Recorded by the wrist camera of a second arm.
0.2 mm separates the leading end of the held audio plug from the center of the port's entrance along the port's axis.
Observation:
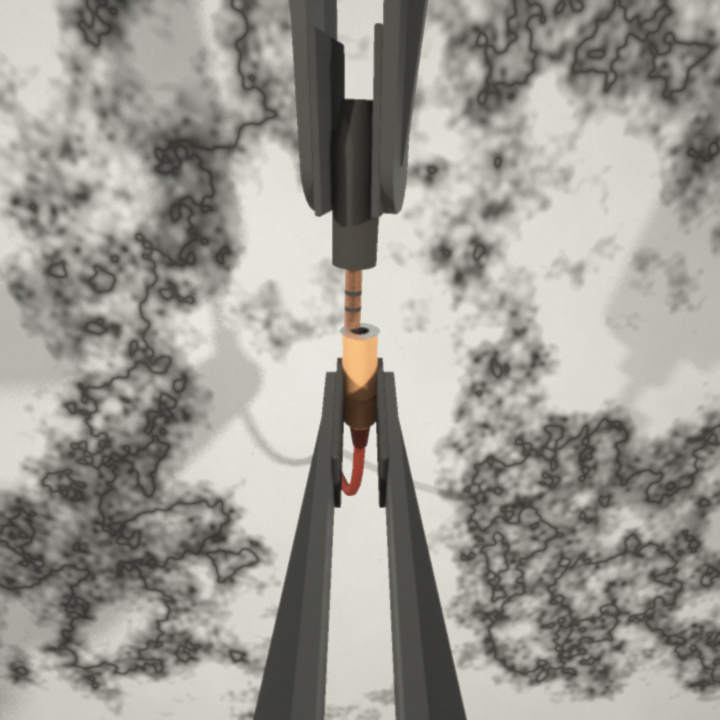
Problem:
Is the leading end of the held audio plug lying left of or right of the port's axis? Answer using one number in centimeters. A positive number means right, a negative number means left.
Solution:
-0.17

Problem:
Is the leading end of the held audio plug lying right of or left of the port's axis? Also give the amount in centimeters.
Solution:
0.17 cm left

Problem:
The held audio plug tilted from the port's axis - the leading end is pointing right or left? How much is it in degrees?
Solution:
2° left

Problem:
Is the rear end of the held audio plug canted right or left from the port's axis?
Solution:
Right

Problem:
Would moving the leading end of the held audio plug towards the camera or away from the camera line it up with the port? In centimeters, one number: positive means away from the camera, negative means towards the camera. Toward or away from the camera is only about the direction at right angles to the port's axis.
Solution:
-0.13
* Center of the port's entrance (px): (360, 330)
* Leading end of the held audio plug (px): (352, 327)
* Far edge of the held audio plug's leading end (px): (352, 325)
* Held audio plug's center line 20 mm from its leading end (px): (355, 233)
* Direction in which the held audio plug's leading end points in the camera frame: [-0.04, 0.88, 0.47]
